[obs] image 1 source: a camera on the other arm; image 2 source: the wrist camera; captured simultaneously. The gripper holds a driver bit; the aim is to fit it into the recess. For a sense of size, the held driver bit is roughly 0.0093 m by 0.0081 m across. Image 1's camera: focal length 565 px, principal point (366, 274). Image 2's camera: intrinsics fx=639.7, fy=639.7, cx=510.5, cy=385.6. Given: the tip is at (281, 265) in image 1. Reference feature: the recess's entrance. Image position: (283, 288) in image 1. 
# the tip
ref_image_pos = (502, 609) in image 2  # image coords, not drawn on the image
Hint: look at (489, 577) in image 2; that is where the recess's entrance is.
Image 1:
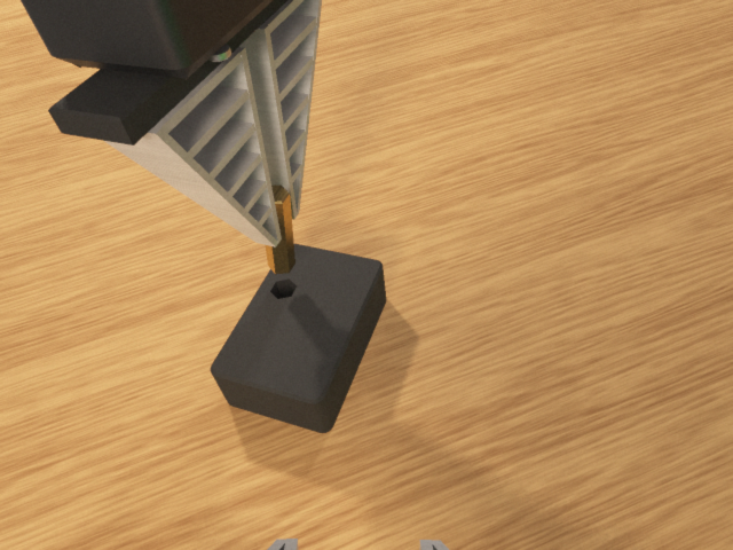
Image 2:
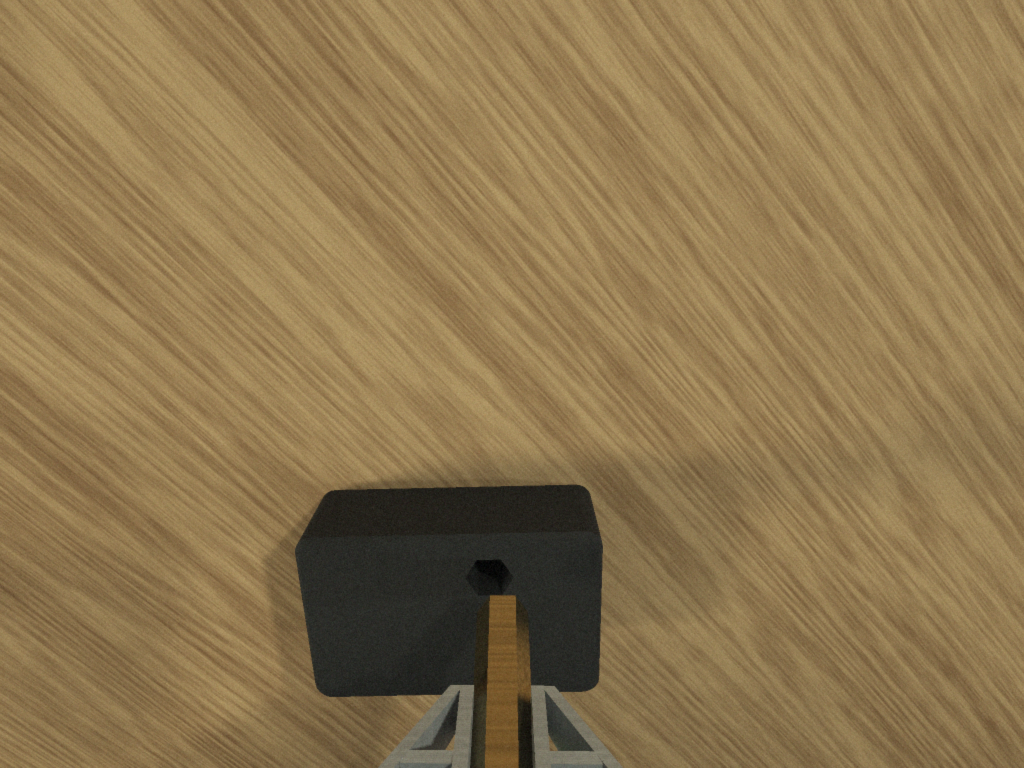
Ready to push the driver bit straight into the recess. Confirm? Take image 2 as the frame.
No. Tilt the driver bit's rear end 8° towards the camera, pivoting on its tip. Turn it 2° counterclockwise, as seen from its rear end. Move the driver bit 2.7 mm left. Then push it straight in.

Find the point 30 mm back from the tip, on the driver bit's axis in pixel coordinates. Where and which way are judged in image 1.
(274, 201)

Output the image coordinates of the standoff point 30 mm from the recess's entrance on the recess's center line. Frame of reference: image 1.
(264, 226)

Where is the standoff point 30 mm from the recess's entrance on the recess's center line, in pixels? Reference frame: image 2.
(484, 697)

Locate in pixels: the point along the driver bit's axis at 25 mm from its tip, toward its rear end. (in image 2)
(501, 738)

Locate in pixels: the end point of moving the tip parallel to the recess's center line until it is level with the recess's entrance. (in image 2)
(503, 578)

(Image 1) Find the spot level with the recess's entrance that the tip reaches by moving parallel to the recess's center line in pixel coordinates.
(287, 283)
